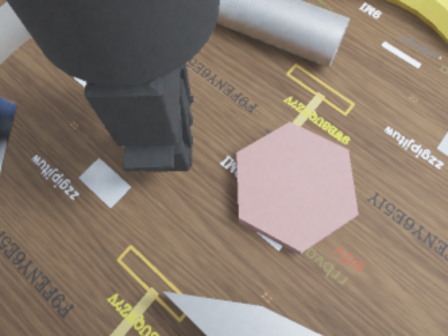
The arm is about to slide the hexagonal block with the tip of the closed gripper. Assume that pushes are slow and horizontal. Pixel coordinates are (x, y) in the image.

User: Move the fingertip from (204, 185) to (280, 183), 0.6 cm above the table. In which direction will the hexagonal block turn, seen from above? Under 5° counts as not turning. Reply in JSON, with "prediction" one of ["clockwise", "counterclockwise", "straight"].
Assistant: {"prediction": "straight"}
